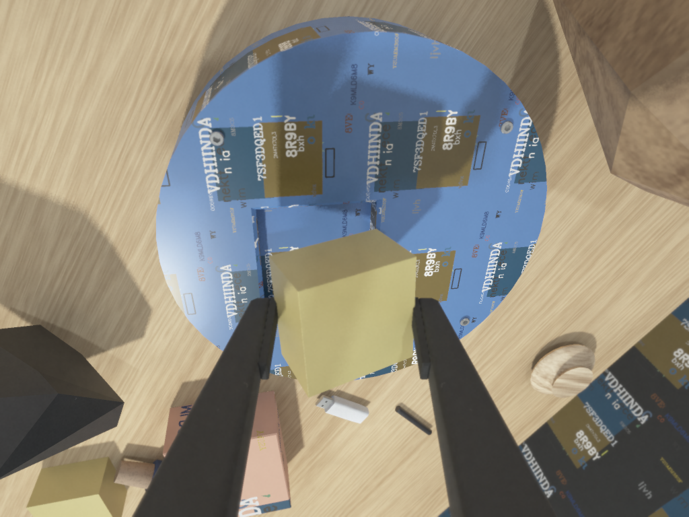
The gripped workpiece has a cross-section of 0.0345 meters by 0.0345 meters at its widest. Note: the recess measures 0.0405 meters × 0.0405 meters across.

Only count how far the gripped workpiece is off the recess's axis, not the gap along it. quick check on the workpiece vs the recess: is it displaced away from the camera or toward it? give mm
toward the camera, 2.8 mm
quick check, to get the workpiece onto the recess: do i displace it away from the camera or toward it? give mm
away from the camera, 2.8 mm
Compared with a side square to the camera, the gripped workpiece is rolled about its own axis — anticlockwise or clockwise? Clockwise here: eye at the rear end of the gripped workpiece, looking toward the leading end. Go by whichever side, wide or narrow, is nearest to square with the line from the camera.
clockwise
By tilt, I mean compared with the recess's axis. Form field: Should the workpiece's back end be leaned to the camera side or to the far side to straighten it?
The back end should be leaned 3° to the far side.
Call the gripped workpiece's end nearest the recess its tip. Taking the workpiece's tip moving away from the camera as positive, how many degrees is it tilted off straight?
3°
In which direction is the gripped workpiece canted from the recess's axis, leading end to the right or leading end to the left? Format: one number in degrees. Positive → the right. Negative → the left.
-18
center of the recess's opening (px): x=318, y=258
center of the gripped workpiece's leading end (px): x=328, y=291
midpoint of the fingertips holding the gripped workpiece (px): x=344, y=304
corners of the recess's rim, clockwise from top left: x=255, y=211, x=377, y=203, x=371, y=298, x=265, y=308
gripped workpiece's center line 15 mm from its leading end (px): x=351, y=316
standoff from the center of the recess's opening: 23.0 mm
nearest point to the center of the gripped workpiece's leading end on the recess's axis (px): x=328, y=298
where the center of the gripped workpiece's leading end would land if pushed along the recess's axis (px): x=318, y=252
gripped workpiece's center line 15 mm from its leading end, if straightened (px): x=336, y=323
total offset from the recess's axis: 2.8 mm
